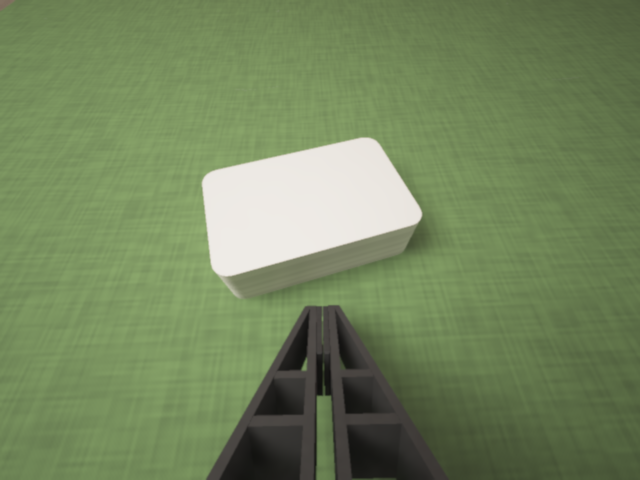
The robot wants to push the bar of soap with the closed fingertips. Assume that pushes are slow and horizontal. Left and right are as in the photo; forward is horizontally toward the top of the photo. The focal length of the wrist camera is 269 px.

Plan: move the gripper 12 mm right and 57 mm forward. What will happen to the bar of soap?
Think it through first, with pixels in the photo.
The push goes from (322, 324) to (348, 195).
In the photo, it goes mostly up.
The center of mass is at (308, 213).
The push's line passes right of the center of mass.
Pushing up, right of the center of mass, turns it counterclockwise.
Answer: It slides, and turns counterclockwise by about 35° (seen from above).

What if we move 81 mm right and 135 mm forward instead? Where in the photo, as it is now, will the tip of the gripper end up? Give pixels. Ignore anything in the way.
(457, 93)
